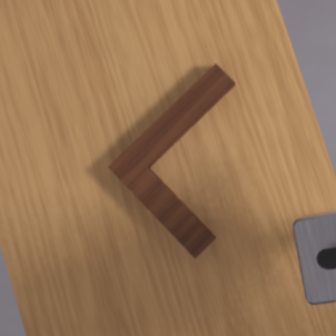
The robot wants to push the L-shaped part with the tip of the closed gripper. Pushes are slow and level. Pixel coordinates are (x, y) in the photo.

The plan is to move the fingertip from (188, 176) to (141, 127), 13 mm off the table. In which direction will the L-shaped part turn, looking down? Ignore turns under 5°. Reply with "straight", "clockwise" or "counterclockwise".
straight
